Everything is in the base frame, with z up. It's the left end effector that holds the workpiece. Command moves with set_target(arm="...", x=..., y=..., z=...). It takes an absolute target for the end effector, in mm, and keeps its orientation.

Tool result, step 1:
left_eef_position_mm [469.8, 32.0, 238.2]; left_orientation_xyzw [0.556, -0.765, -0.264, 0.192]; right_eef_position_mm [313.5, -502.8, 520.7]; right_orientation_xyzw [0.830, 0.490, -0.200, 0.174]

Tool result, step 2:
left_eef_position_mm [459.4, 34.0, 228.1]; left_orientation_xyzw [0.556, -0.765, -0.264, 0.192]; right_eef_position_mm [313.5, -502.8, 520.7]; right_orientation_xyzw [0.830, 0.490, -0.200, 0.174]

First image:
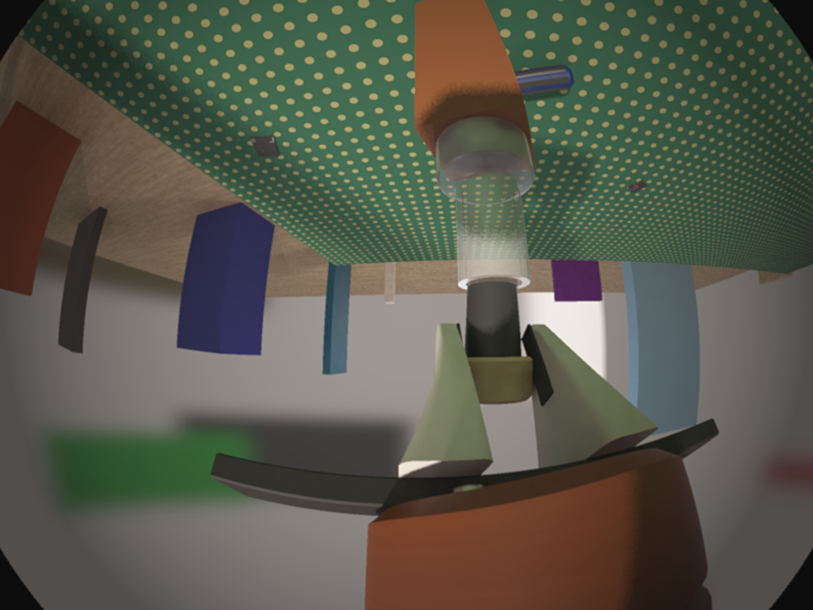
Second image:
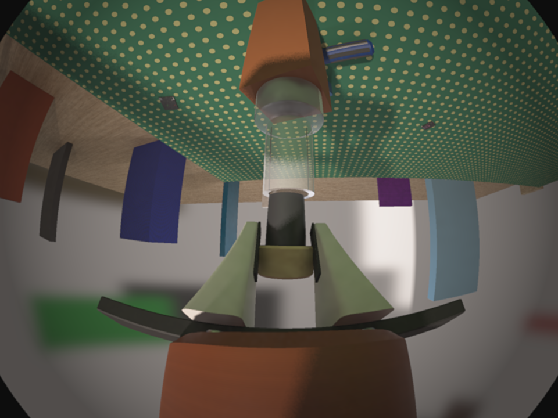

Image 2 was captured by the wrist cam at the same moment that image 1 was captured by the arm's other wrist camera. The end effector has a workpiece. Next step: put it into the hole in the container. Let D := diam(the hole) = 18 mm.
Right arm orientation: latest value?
[0.830, 0.490, -0.200, 0.174]
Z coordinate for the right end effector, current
520.7
